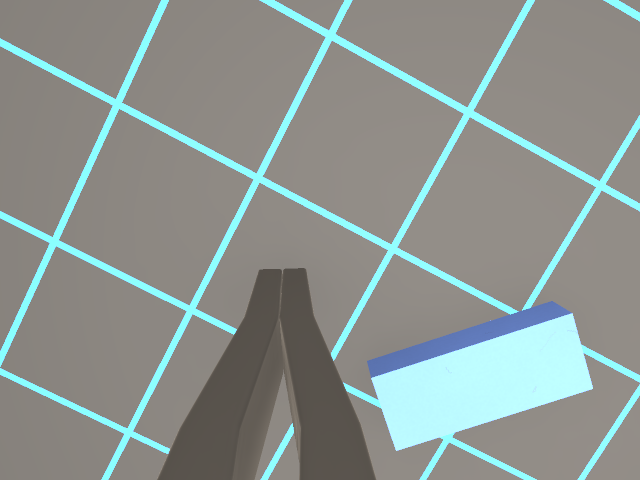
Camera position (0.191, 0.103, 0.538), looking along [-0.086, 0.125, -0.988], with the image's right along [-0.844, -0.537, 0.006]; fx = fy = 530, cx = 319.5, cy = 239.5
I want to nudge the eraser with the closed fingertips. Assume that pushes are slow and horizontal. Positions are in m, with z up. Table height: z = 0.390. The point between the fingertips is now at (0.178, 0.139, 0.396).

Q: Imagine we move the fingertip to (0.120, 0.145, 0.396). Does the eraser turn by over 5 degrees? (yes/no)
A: yes
